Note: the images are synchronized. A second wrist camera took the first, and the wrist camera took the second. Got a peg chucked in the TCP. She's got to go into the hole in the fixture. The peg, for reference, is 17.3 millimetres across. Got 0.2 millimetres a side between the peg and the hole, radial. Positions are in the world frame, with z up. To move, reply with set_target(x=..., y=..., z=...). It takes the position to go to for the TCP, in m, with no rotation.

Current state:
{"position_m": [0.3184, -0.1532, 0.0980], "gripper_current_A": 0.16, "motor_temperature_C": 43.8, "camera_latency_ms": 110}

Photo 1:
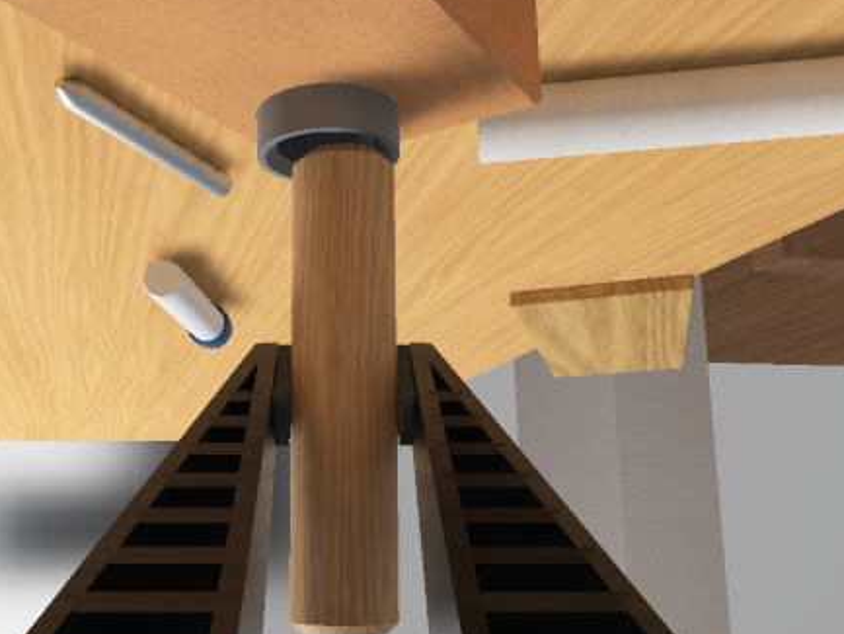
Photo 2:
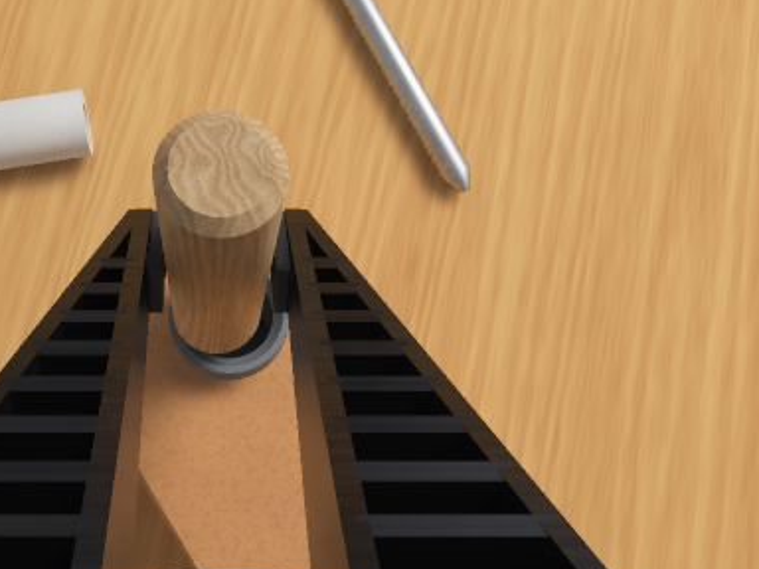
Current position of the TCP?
[0.3184, -0.1532, 0.0980]

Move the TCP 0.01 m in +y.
set_target(x=0.3184, y=-0.1432, z=0.0980)
